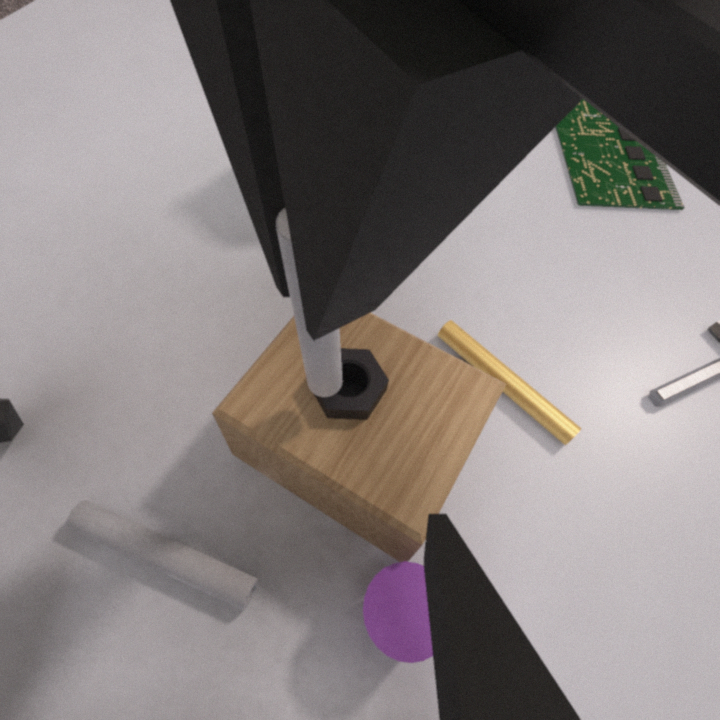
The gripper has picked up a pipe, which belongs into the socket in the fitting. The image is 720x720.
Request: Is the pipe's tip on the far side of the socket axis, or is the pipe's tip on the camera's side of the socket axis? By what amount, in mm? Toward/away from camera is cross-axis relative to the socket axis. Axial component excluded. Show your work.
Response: Bottom at [324, 380], socket at [349, 378]
Gap along the axis ≈ 6.6 mm
Pushed straight in, it lands at [325, 392]
Its miss has a component of 15.2 px towards the camera
Scale that way ≈ 3.42 px/mm
Offset = 15.2 / 3.42 = 4.4 mm
Answer: 4.4 mm to the camera's side
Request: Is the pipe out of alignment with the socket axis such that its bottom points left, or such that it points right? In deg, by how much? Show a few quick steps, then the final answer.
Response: Bottom at [324, 380]
20 mm back along its center line: [319, 341]
If it were straight, that would be at [324, 337]
The difference has a component of 4.0 px left
At about 4.72 px/mm, that's 4.0 / 4.72 = 0.8 mm
Its top leans asin(0.8 / 20) = 2° that way, so its bottom points right
Answer: 2 degrees right
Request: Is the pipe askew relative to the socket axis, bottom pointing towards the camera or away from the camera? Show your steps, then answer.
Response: If it were straight, the pipe would be seen about 28° from end-on
It's seen about 25° from end-on
Its top leans 28 - 25 = 3° towards the camera, so its bottom points away from the camera
Answer: Away
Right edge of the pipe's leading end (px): [342, 381]
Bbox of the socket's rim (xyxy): [330, 361, 368, 395]
